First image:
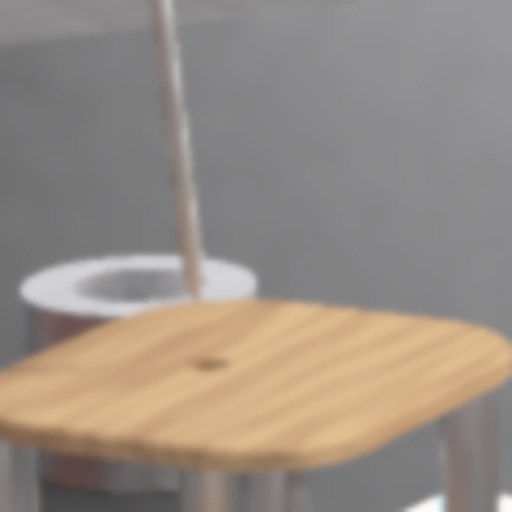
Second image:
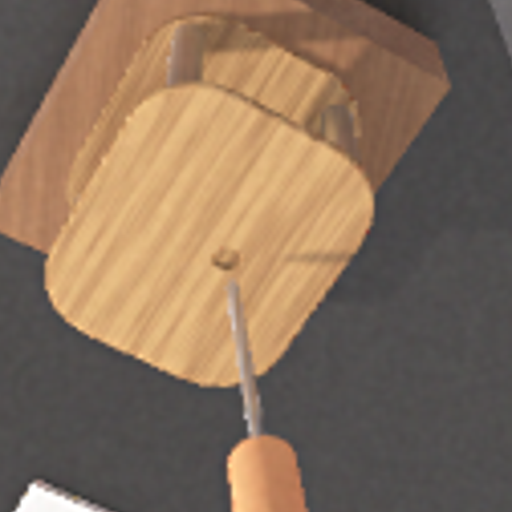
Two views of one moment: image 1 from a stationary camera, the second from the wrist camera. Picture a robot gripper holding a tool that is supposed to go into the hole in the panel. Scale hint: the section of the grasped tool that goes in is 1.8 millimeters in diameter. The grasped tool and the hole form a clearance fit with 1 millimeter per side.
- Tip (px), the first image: (197, 305)
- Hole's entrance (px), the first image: (206, 364)
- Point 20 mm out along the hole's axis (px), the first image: (199, 132)
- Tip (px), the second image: (231, 278)
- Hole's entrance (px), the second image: (227, 259)
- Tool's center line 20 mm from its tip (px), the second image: (245, 359)
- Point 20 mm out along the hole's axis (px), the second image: (225, 337)
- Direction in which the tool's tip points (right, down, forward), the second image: [-0.09, -0.48, 0.87]
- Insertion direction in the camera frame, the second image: [0.00, -0.49, 0.87]
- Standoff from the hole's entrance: 5.1 mm
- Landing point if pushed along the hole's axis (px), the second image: (231, 260)
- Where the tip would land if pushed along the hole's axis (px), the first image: (198, 364)

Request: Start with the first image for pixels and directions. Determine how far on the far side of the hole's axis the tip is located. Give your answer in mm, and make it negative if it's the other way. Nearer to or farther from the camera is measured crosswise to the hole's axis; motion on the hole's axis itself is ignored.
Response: +0.1

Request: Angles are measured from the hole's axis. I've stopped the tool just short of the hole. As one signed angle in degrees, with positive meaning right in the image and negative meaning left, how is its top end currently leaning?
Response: -5°

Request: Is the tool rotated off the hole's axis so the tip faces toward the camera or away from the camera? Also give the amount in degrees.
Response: 0°

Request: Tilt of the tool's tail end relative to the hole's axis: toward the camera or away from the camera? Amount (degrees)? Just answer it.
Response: 0°
